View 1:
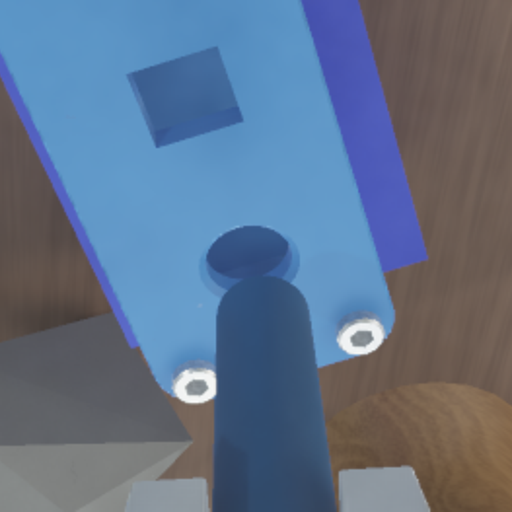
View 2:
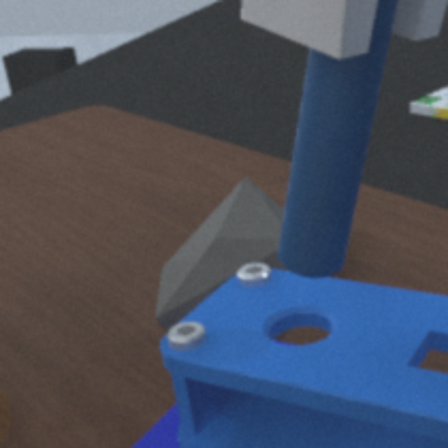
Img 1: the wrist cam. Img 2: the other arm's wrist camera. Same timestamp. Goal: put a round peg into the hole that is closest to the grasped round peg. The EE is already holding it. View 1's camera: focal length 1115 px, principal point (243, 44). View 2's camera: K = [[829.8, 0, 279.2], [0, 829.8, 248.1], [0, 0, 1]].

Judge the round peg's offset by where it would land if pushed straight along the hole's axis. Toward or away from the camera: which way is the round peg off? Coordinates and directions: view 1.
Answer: Toward the camera
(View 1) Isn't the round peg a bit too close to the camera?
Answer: Yes
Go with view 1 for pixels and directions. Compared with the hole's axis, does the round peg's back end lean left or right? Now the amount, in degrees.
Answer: Left, 3.6°
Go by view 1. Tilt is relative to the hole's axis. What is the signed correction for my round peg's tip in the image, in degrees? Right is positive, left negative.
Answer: -3.6°
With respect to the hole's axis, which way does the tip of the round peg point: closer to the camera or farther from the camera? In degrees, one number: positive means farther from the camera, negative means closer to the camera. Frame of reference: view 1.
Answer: 14.3
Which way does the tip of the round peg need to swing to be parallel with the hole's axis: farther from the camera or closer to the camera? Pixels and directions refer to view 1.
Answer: Closer
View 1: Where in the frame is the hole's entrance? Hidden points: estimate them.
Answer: (249, 264)
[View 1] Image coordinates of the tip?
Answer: (262, 313)
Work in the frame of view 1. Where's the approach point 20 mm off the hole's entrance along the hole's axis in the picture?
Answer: (269, 376)
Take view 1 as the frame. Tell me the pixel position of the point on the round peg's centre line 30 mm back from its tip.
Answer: (272, 472)
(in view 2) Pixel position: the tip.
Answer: (309, 262)
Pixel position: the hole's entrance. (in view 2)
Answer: (300, 325)
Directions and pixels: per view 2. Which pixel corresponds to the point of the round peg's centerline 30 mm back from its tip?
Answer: (340, 95)
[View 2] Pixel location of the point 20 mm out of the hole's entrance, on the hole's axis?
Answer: (289, 223)
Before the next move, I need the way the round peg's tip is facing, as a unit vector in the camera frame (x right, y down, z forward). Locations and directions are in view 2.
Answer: [-0.13, 0.85, 0.51]
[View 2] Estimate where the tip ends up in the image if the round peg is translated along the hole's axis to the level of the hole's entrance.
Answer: (316, 331)
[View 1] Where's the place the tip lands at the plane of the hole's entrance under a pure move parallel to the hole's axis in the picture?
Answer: (249, 241)
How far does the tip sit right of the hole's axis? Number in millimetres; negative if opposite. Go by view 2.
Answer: 3
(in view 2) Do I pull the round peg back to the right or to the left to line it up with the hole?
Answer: left
